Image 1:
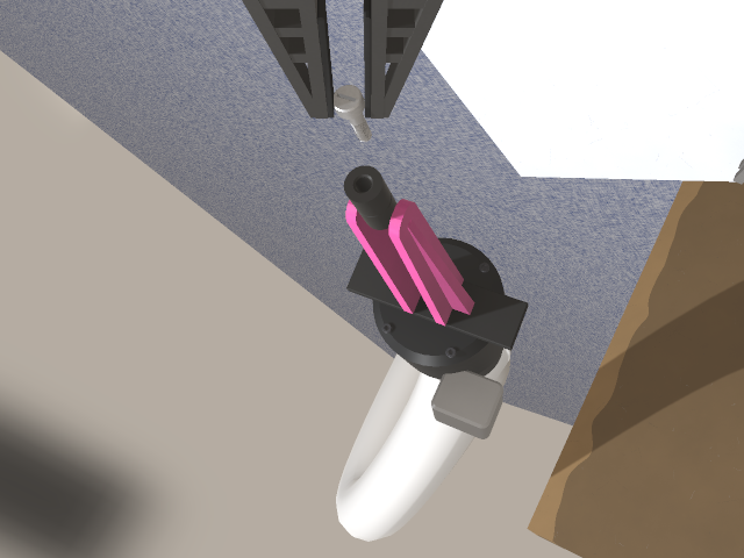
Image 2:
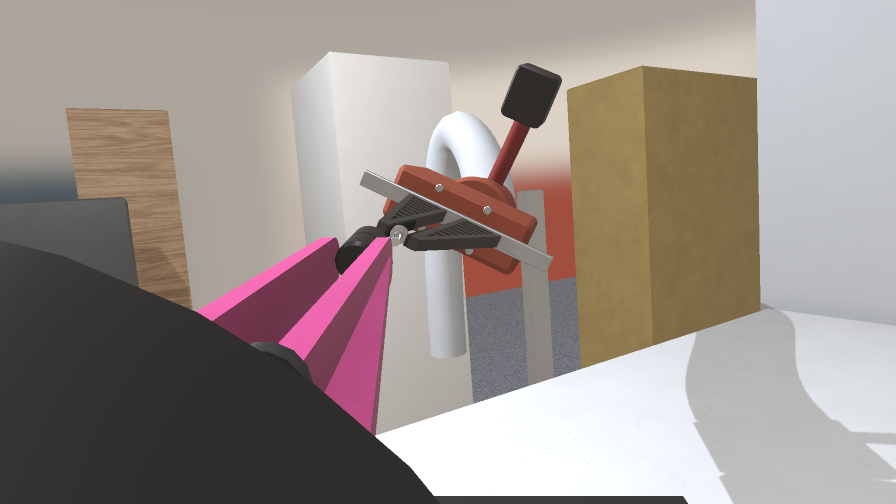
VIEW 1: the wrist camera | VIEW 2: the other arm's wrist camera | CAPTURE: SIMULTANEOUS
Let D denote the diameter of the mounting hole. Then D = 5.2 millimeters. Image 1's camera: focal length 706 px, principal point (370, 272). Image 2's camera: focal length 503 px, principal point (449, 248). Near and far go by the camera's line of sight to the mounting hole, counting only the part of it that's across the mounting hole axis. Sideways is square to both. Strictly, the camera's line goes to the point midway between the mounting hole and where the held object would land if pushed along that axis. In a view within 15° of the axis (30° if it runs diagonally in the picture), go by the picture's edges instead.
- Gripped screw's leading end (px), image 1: (365, 135)
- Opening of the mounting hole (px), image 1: (363, 183)
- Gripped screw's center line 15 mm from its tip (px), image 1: (350, 106)
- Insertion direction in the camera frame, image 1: [0.24, 0.28, 0.93]
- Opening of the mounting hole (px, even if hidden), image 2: (369, 243)
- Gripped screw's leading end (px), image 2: (394, 241)
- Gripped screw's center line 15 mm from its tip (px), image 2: (398, 235)
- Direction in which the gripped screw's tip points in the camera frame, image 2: [0.00, 0.19, -0.98]
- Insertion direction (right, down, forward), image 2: [0.00, 0.22, -0.98]
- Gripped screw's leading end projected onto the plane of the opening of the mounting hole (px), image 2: (386, 257)
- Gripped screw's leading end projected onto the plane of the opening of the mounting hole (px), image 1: (386, 174)
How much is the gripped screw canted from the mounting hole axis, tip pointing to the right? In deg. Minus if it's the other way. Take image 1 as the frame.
-1
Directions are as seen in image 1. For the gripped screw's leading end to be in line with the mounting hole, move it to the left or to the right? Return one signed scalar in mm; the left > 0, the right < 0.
7.5
